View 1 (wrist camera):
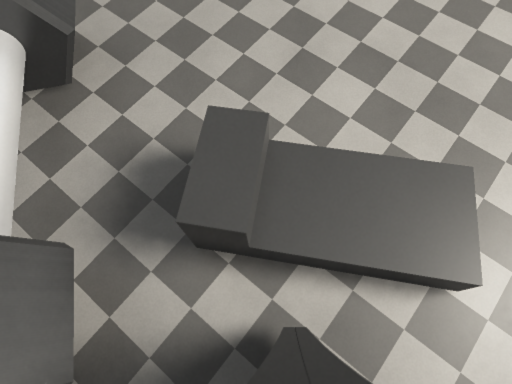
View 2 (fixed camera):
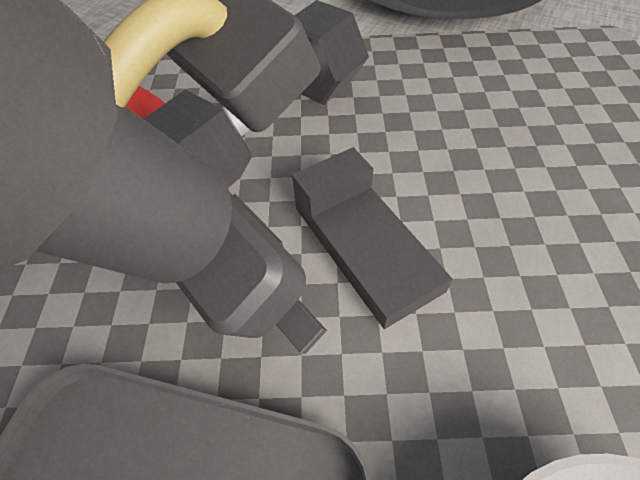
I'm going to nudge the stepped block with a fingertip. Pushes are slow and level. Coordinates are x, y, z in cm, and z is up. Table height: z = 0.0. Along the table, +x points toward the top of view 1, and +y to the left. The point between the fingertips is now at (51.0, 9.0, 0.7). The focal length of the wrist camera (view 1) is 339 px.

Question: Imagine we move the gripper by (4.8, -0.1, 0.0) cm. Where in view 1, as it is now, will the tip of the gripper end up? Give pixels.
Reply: (292, 223)

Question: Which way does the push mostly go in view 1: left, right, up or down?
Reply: up

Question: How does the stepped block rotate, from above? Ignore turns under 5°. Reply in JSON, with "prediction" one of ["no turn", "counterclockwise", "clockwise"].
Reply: {"prediction": "clockwise"}

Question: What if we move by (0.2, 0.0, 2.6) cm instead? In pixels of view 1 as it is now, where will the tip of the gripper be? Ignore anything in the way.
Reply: (300, 343)
